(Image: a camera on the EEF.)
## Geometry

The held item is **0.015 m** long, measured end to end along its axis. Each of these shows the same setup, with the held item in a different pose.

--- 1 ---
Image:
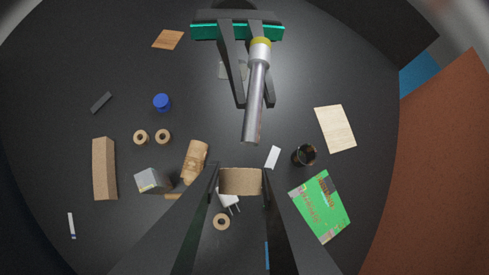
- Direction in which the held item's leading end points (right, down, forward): [0.01, -0.97, 0.25]

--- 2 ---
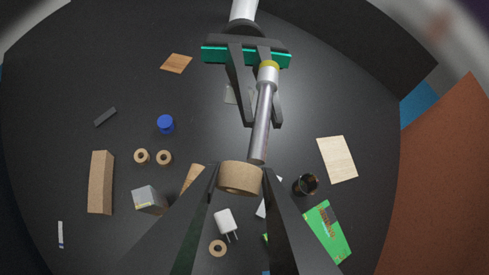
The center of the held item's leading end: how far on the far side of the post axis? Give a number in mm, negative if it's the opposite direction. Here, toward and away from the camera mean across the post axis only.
2.3
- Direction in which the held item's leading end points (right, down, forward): [0.20, -0.88, 0.43]

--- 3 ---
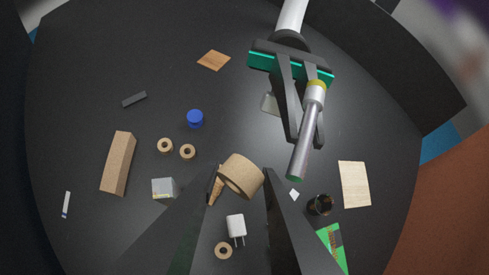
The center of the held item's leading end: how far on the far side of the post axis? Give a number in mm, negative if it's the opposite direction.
-1.7
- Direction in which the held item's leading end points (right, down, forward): [0.63, -0.66, 0.41]

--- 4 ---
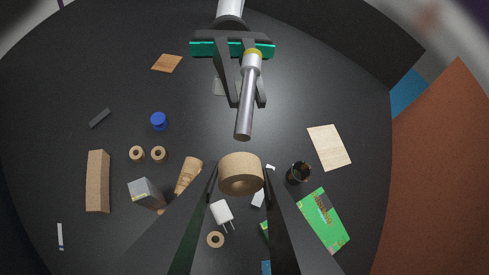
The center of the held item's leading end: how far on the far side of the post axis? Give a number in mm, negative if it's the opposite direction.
1.4
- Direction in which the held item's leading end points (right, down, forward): [-0.10, -0.71, 0.70]

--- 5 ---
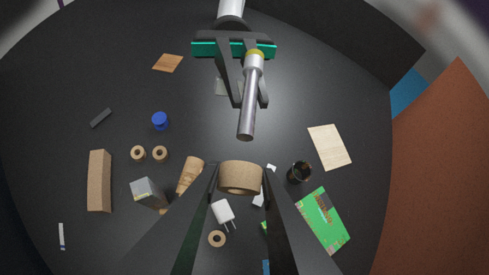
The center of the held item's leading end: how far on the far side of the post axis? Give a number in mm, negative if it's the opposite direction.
0.0
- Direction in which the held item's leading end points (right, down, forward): [0.11, -0.88, 0.46]
